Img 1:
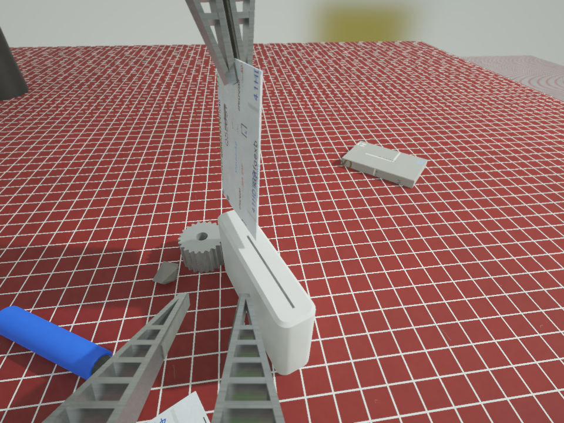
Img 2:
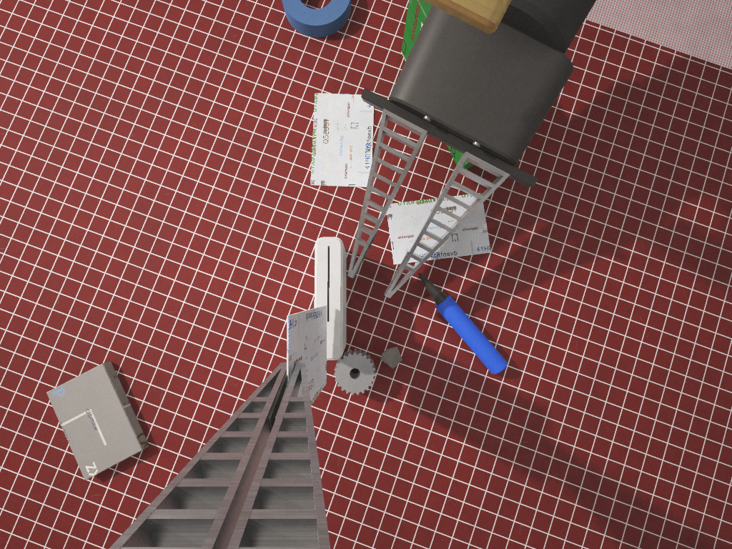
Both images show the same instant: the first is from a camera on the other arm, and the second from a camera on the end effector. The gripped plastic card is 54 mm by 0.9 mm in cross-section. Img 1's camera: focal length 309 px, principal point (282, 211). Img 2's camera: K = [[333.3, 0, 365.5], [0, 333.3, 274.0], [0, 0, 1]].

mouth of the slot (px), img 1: (267, 267)
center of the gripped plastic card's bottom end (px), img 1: (238, 214)
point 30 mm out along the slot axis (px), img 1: (266, 224)
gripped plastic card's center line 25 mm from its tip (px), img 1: (237, 178)
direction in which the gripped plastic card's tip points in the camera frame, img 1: [-0.07, 0.82, 0.57]
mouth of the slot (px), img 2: (328, 283)
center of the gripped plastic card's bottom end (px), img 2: (326, 343)
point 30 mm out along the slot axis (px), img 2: (323, 280)
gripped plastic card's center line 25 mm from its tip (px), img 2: (318, 350)
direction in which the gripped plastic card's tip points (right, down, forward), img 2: [0.08, 0.04, 1.00]
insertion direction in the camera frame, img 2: [-0.01, 0.08, 1.00]
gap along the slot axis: 3.9 mm
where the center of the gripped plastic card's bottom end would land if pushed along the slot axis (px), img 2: (326, 343)
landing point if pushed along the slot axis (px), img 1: (238, 219)

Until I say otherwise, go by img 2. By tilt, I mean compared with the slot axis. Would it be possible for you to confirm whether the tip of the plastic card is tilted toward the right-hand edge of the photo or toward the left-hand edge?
It is tilted toward the right-hand edge.

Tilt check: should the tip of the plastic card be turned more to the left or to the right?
left

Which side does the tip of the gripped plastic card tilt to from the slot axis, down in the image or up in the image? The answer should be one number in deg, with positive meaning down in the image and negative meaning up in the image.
-2.6

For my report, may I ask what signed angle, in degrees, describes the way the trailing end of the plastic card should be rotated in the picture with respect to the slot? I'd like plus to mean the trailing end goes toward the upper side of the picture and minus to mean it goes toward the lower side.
+2.6°

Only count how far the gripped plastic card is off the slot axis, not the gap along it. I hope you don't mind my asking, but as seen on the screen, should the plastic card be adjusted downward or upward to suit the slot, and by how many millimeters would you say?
Upward, 42.4 mm

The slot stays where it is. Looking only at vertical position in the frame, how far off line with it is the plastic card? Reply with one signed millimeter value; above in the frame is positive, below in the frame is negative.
-42.4 mm

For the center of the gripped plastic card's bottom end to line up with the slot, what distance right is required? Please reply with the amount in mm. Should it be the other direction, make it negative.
0.8

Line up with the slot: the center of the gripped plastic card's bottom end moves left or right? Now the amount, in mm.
0.8 mm right
